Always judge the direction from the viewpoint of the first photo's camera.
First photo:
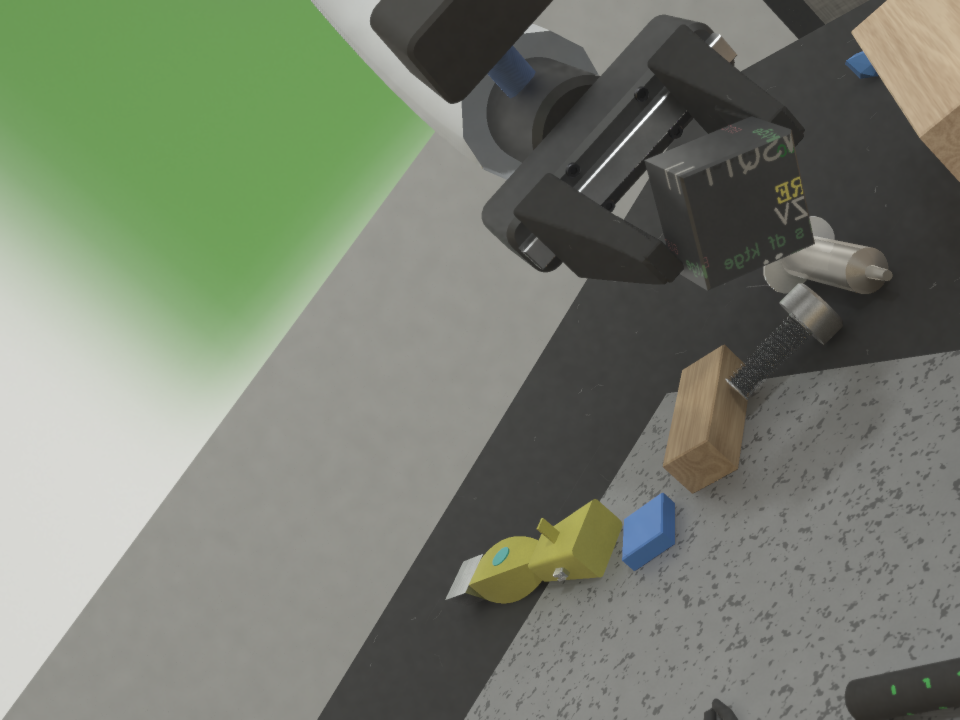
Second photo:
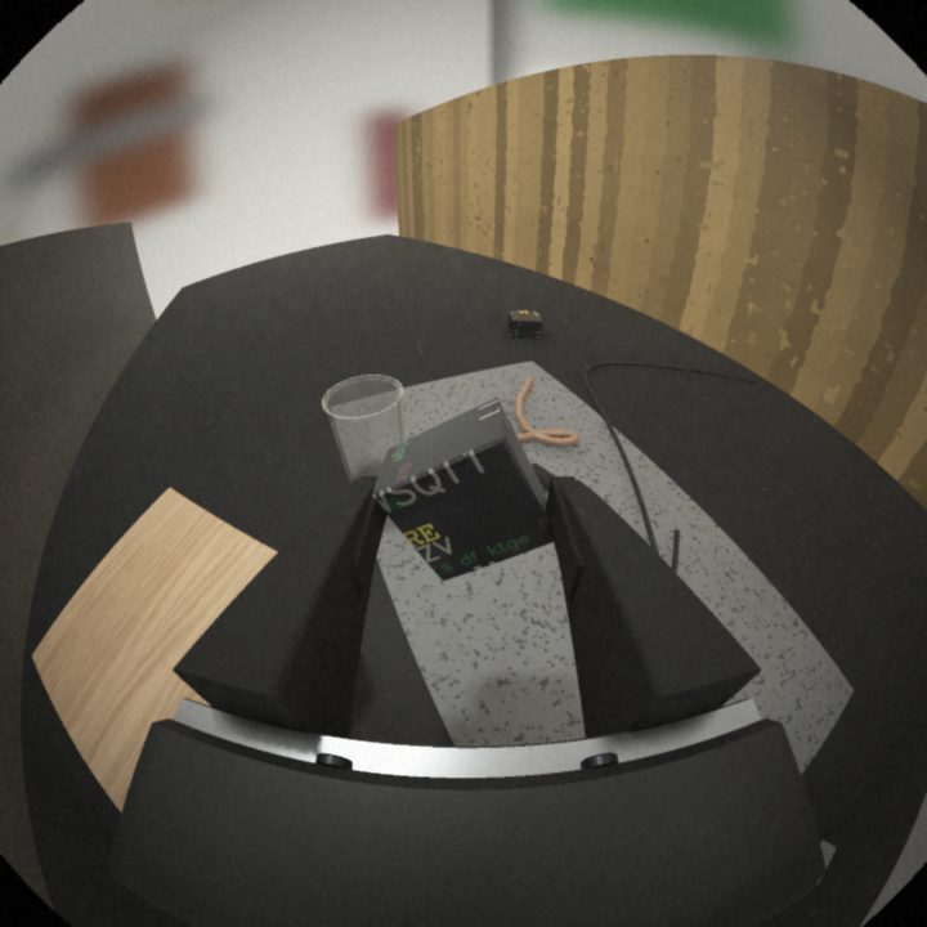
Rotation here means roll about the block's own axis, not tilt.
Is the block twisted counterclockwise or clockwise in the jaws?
clockwise

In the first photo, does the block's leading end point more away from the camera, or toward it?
toward

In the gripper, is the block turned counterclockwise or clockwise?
clockwise
